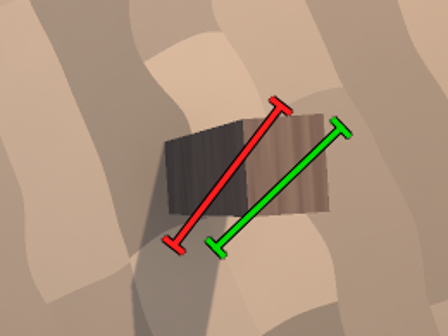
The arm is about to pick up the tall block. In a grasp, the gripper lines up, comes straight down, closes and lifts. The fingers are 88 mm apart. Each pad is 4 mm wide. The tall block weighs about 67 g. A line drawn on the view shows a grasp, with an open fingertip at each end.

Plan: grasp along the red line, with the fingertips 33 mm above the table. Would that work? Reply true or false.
true
